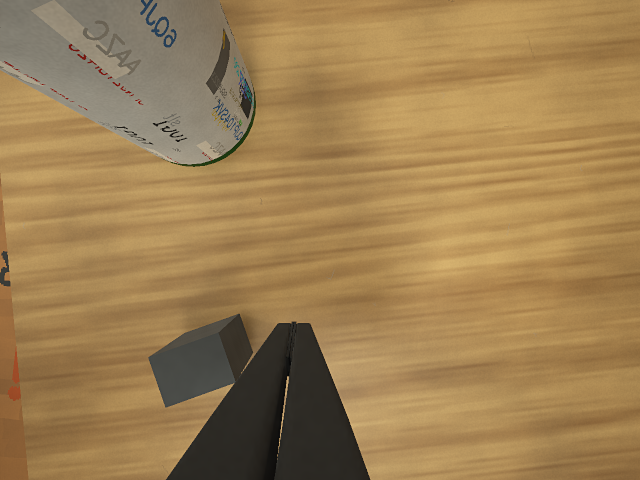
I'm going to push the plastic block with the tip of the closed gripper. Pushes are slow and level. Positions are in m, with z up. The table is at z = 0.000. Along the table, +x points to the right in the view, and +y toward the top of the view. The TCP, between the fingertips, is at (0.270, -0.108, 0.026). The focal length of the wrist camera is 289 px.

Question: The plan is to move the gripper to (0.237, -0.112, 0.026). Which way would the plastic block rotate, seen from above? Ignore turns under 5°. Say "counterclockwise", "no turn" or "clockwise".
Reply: counterclockwise

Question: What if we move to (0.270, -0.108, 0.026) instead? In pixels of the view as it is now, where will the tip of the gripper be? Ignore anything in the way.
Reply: (293, 329)

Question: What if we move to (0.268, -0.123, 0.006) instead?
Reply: (293, 347)
